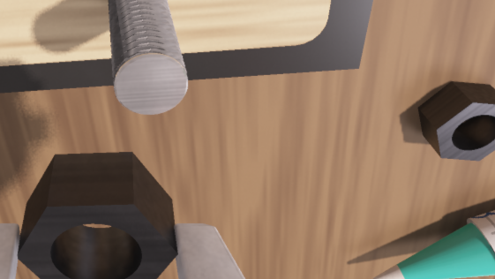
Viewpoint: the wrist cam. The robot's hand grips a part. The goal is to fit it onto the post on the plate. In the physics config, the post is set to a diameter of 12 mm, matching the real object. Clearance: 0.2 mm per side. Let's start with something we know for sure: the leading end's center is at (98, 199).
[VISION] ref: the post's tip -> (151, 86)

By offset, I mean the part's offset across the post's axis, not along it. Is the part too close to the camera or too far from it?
Too far

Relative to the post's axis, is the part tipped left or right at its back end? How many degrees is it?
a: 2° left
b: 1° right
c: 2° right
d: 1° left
a

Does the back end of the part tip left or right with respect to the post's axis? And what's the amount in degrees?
2° left

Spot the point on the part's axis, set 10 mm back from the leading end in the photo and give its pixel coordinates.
(96, 254)

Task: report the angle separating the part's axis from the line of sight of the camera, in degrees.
46

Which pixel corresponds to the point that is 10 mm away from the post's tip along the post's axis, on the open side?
(157, 127)

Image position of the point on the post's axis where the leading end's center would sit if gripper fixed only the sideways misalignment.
(157, 129)

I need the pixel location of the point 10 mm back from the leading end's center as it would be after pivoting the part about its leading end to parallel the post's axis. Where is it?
(99, 254)

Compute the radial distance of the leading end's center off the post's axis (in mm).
16.0

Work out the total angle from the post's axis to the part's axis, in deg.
2
